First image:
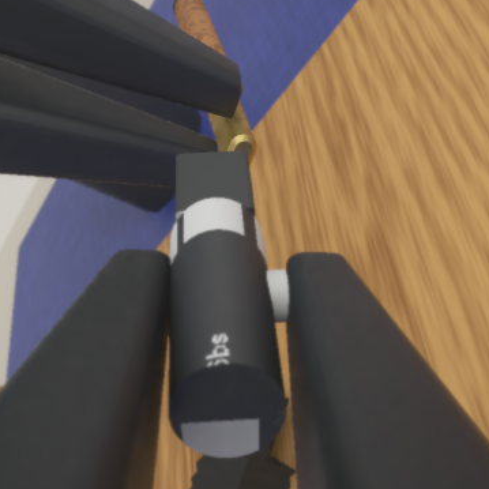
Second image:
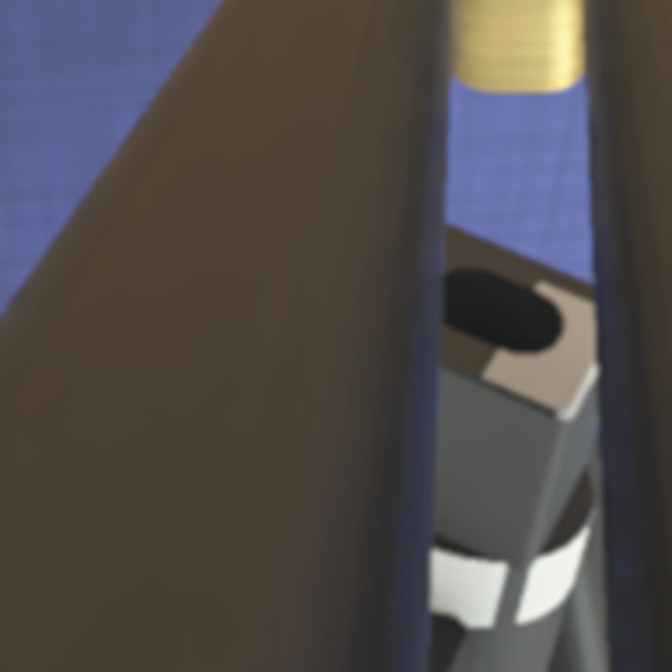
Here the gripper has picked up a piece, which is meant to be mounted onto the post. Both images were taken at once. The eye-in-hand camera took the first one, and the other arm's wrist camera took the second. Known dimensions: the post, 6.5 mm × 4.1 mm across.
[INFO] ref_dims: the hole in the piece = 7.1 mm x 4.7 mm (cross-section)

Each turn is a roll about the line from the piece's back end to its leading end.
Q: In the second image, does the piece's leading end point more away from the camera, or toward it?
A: Toward
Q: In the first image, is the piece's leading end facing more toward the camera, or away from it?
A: Away
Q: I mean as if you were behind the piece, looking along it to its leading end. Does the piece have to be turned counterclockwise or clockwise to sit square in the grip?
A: Clockwise
